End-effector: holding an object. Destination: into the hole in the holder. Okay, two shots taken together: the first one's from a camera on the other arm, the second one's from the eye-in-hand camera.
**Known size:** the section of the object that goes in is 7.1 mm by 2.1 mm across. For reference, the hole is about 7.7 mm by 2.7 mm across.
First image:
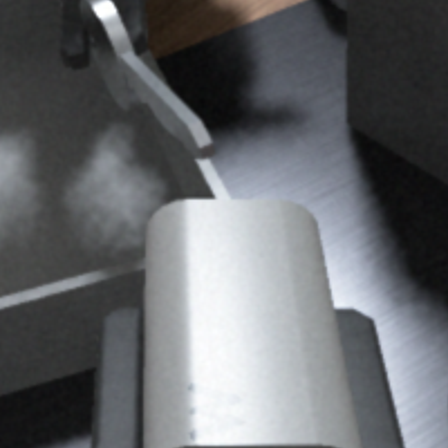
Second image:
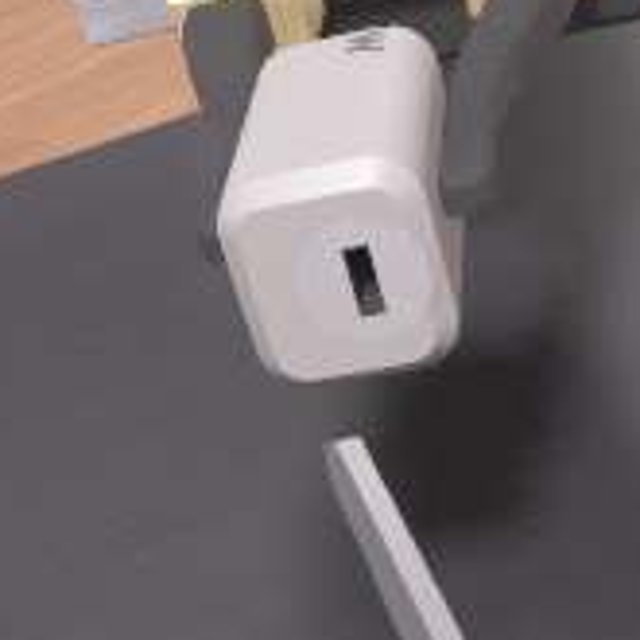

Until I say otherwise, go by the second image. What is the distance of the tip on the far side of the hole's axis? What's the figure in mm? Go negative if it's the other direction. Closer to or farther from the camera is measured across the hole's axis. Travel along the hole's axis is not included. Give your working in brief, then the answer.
The second image: tip at (336,450), hole at (364,281)
The first image: tip at (207,151), hole at (207,262)
Let g be the gap along the axis, d the offset away from the second image's camera, and s the offset to the right in the second image
s ≈ -0.3 mm
In the second image it looks 14.4 mm out along the axis: 0.5 g + 0.87 d = 14.4
In the first image it looks 15.5 mm out along the axis: 0.69 g - 0.69 d - 0.22 s = 15.5
Solving: g = 24.7 mm, d = 2.3 mm
=> 2.3
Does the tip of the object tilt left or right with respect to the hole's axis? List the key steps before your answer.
Tip at (336,450)
20 mm back along its center line: (418,614)
If it were straight, that would be at (314,603)
The difference has a component of 105.1 px right
At about 13.23 px/mm, that's 105.1 / 13.23 = 7.9 mm
Its tail end leans asin(7.9 / 20) = 23° that way, so its tip points left
=> Left
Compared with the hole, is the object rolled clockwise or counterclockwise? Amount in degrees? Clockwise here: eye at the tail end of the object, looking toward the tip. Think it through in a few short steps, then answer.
Across its tip, its midline runs from (324,452) to (348,447)
Matched to the hole, that would run from (325,454) to (348,445)
So it's rolled about 13° clockwise
=> 13° clockwise
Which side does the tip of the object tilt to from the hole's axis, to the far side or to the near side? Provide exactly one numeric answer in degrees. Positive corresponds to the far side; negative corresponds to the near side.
-3
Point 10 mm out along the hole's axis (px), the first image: (204,208)
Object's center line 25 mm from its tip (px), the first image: (148,89)
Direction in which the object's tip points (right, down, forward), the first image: [0.35, 0.26, -0.90]
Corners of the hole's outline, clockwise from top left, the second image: (340,249), (367,244), (387,312), (361,317)
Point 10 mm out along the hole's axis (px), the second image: (356,335)
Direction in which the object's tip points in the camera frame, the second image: [-0.34, -0.56, 0.76]
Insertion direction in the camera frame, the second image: [0.05, -0.50, 0.87]
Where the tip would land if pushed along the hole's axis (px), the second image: (358,302)
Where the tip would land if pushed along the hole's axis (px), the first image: (216,275)
